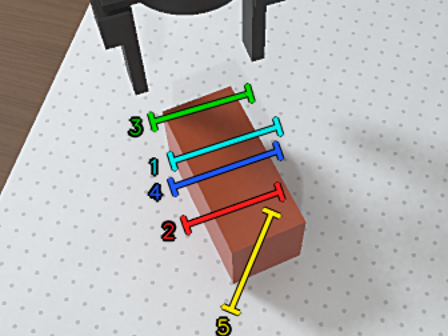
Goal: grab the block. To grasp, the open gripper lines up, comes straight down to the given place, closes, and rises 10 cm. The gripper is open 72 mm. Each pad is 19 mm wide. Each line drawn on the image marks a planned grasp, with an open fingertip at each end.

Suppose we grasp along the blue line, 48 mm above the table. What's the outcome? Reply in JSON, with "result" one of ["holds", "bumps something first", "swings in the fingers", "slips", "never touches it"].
{"result": "holds"}
